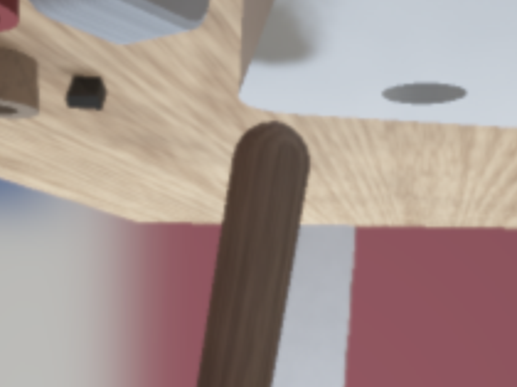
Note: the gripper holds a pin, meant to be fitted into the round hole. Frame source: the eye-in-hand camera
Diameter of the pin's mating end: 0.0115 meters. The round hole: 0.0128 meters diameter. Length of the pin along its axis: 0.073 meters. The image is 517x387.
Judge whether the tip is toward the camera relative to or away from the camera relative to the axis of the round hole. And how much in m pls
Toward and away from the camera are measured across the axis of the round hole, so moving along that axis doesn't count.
Toward, 0.0105 m

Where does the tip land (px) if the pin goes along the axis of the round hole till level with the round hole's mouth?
(280, 73)

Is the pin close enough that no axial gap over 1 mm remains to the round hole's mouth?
No

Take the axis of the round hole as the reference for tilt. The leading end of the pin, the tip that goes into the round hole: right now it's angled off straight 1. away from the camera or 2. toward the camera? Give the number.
1

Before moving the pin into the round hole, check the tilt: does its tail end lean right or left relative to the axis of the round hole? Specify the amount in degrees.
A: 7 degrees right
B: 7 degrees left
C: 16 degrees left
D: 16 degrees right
B

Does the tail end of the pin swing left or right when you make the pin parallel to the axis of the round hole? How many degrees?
Right, 7 degrees

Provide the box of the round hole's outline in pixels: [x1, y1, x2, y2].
[381, 82, 467, 104]

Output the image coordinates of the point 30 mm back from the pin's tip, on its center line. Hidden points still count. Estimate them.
(242, 334)

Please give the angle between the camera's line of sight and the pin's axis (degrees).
76 degrees

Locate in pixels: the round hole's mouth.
(423, 94)

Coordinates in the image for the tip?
(277, 123)

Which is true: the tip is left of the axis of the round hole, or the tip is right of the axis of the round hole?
Left
